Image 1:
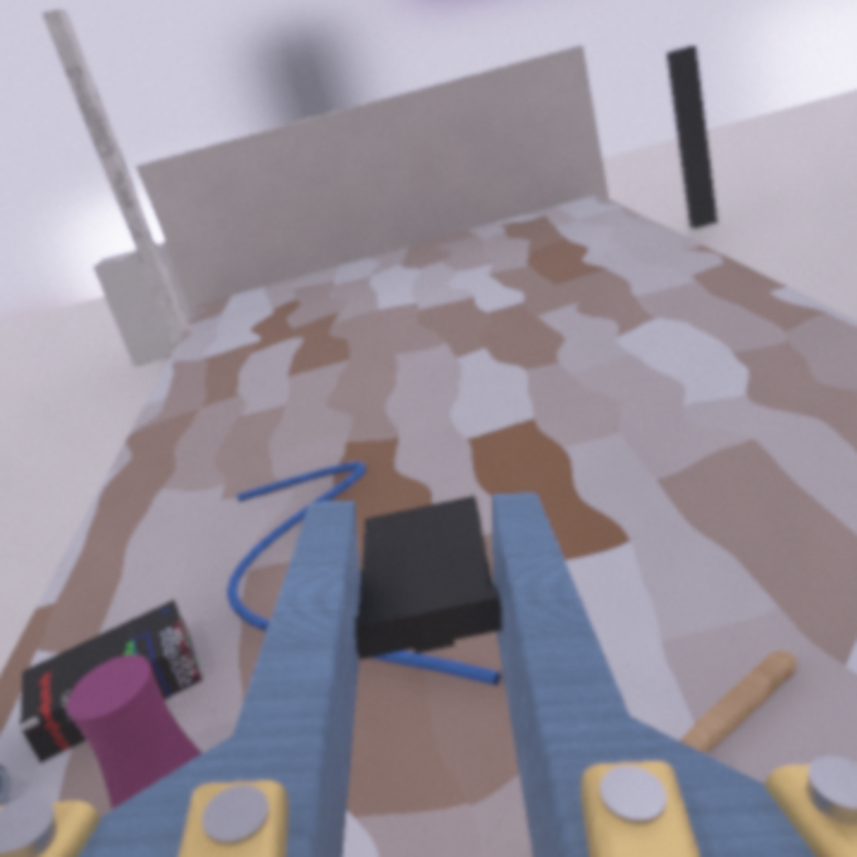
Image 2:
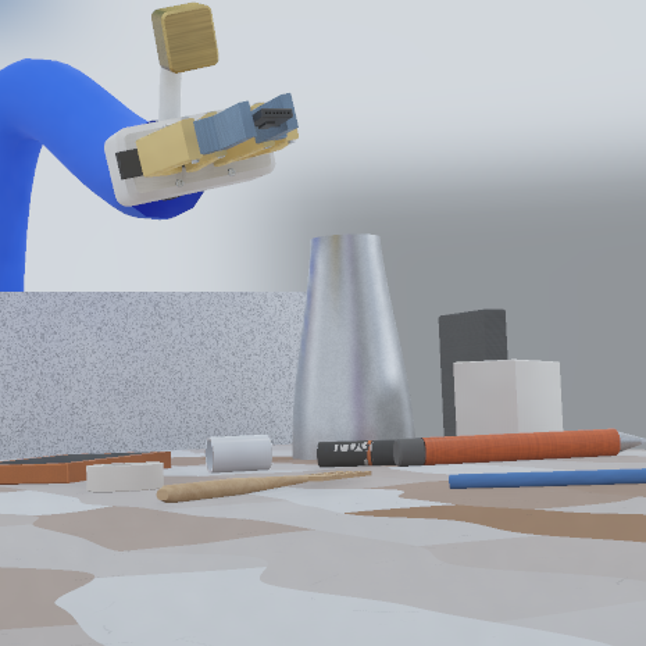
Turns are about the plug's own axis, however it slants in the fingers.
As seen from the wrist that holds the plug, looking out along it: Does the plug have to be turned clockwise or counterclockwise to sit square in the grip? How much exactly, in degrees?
clockwise, 11 degrees
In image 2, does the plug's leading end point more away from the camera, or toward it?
toward
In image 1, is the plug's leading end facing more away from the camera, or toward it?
away
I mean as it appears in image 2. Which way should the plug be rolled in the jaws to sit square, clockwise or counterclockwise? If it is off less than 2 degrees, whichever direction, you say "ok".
counterclockwise
